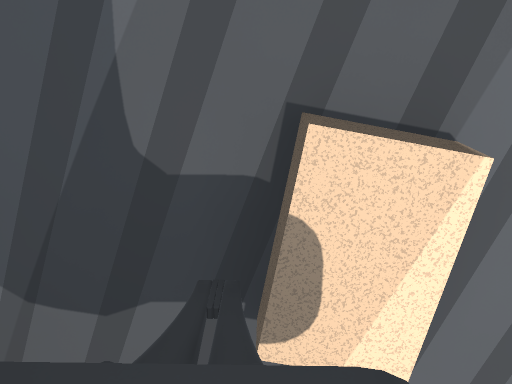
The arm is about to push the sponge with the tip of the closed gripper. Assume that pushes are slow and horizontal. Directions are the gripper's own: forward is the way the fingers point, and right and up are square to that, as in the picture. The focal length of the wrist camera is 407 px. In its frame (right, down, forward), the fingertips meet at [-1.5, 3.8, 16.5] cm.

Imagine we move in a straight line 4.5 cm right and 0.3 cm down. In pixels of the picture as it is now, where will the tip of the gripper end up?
[329, 291]

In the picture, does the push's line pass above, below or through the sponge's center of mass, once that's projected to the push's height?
Below it

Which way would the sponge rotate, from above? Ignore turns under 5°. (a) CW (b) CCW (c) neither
b
